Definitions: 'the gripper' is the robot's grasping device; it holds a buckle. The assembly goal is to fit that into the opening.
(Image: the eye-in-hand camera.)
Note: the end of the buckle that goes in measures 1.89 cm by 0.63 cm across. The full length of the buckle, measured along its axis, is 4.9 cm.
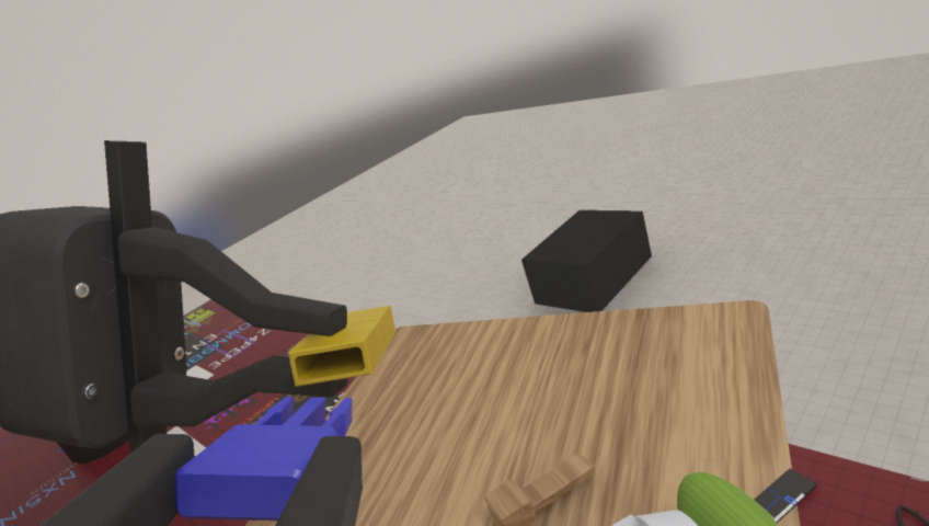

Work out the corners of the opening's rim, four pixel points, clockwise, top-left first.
(293, 357), (360, 345), (365, 370), (298, 381)

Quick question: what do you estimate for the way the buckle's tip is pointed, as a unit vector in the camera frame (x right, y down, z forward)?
[0.03, -0.05, 1.00]

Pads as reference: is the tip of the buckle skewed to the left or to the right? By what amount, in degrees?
right, 1 degree

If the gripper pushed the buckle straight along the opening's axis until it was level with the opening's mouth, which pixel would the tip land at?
(339, 380)

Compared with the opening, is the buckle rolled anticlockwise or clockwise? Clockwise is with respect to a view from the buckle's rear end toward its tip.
clockwise

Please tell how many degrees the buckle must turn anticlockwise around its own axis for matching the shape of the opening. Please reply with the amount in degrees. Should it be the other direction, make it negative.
10

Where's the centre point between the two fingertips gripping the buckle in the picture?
(257, 465)

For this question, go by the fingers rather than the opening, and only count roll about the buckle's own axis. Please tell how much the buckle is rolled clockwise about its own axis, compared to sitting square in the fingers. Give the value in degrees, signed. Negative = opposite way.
0

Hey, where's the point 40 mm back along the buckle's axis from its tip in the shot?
(259, 473)

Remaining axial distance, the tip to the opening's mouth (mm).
22.6 mm

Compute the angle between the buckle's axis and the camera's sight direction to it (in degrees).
23 degrees

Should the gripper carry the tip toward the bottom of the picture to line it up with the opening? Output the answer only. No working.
no

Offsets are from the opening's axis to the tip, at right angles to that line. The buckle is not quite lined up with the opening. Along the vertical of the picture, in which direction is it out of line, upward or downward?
Downward

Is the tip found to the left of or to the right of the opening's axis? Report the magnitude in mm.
right, 2.8 mm

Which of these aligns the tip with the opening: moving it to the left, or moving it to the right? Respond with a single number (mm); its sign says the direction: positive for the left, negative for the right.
2.8

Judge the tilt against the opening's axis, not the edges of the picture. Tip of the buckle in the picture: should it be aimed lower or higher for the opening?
higher

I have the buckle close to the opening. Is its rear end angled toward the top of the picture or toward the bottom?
Top

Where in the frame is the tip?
(319, 409)
